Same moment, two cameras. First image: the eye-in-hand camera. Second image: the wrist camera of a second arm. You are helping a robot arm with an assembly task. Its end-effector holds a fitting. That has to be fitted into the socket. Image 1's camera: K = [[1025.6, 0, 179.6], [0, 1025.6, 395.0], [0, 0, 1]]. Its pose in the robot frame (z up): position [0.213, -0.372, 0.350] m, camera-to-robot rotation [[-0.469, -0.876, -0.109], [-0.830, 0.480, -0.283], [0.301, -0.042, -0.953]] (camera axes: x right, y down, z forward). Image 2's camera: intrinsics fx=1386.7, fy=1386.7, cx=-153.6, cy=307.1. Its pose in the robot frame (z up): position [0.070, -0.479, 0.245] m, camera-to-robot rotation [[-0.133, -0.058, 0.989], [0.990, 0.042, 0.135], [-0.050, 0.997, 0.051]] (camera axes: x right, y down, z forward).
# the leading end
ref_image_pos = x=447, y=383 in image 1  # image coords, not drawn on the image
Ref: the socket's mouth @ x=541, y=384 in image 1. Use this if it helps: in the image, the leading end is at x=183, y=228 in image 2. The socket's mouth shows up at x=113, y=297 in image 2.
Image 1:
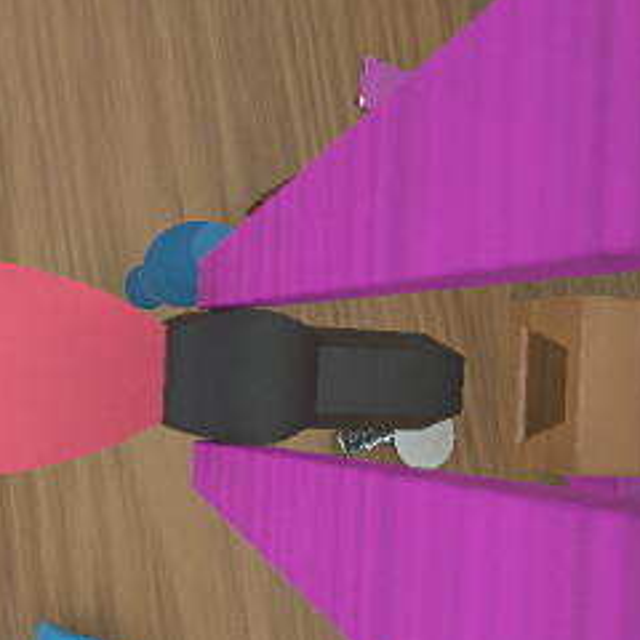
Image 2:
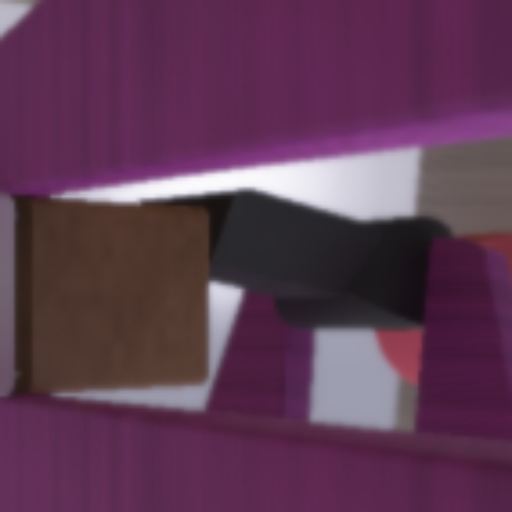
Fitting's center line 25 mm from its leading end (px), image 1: x=264, y=376
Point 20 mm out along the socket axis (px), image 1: x=387, y=379
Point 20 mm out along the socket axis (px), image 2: x=258, y=298
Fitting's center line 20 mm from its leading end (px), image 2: x=314, y=262
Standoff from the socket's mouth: 8.8 mm
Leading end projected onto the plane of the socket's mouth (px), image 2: x=115, y=224
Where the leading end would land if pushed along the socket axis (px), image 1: x=510, y=386
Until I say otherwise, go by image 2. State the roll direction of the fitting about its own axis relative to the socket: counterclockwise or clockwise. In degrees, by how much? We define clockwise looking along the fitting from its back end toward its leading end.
1° clockwise
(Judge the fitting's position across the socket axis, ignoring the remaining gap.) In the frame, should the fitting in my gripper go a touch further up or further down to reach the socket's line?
down
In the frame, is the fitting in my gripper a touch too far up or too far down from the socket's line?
up
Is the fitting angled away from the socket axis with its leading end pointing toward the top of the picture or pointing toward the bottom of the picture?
Up
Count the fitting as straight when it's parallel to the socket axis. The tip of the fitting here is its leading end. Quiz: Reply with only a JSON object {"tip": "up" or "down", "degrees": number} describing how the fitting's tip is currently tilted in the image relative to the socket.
{"tip": "up", "degrees": 7}
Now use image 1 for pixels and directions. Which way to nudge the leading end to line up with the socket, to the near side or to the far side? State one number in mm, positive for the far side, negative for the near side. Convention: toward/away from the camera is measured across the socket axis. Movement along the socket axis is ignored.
-6.0
